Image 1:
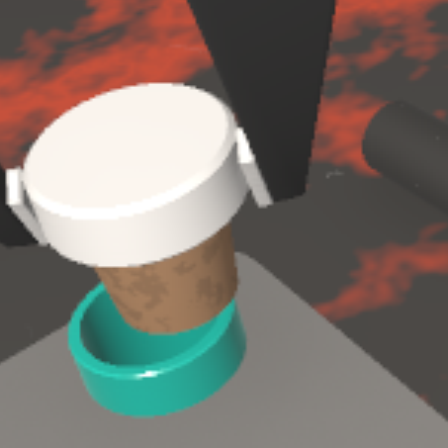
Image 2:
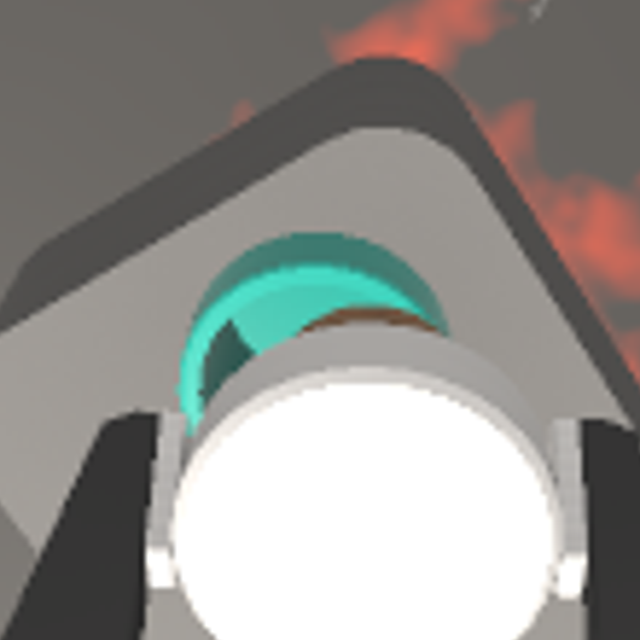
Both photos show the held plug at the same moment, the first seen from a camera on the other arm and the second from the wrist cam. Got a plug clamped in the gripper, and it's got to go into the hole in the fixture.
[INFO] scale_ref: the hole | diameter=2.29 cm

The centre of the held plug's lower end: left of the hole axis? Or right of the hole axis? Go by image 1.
Right
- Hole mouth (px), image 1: (150, 314)
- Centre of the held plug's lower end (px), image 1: (178, 291)
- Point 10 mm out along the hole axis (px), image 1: (132, 267)
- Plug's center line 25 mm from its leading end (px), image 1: (134, 163)
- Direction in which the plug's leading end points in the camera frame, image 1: [0.17, 0.72, 0.68]
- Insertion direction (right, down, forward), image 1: [0.17, 0.72, 0.68]
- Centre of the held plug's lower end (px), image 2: (370, 396)
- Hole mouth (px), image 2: (316, 392)
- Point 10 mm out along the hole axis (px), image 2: (311, 438)
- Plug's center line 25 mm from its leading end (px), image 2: (367, 526)
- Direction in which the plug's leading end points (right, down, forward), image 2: [0.05, -0.24, 0.97]
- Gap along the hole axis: 2.9 mm
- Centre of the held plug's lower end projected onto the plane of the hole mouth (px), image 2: (370, 384)
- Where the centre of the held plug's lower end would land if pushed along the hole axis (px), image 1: (183, 304)
